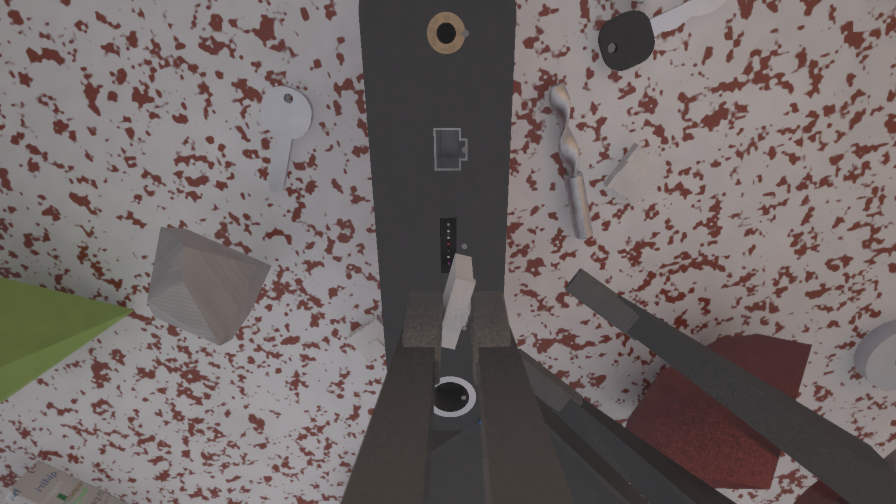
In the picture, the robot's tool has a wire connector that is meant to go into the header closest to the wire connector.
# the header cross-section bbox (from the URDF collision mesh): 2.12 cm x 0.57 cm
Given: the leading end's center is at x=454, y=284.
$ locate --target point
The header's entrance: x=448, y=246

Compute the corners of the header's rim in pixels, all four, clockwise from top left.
x=439, y=217, x=456, y=217, x=456, y=272, x=440, y=272

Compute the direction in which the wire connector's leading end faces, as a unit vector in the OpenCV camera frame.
[-0.01, -0.43, 0.90]

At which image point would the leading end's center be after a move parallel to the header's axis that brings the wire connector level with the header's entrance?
x=454, y=251

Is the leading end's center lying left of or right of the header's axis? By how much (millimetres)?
right, 2.2 mm

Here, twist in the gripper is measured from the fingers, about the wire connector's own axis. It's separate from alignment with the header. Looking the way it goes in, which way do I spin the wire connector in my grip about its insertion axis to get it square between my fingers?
Counterclockwise

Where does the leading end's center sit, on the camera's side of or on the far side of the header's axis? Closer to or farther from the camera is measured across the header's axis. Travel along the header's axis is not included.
far side

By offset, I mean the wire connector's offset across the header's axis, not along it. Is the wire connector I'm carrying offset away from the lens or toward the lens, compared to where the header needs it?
It's offset away from the lens.

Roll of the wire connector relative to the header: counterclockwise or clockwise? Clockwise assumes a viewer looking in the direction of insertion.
clockwise

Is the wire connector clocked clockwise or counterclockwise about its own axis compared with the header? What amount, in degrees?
clockwise, 15 deg

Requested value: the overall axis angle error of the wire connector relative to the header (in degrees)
1 deg
